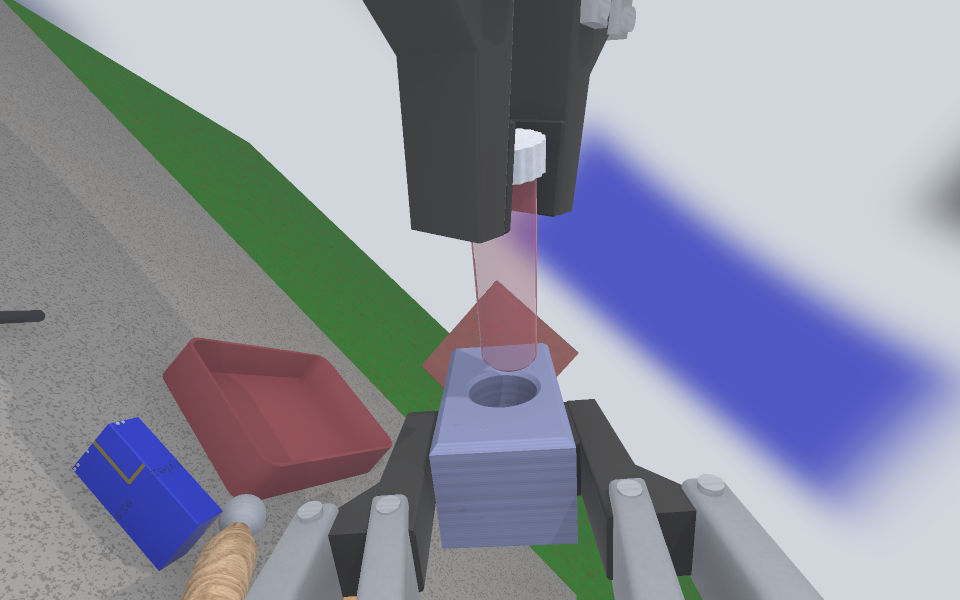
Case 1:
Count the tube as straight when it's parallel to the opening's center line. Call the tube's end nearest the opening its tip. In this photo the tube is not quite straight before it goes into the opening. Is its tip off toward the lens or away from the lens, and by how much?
Away from the lens, 15°
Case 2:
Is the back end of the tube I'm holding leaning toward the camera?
Yes.
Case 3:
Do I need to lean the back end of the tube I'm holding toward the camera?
No.
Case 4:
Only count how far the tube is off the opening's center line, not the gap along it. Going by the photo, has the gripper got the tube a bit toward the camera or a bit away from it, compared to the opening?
A bit toward the camera, 1.3 mm.
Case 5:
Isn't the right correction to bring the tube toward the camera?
No
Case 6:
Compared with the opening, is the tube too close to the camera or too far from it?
Too close
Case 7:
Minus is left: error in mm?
2.4 mm
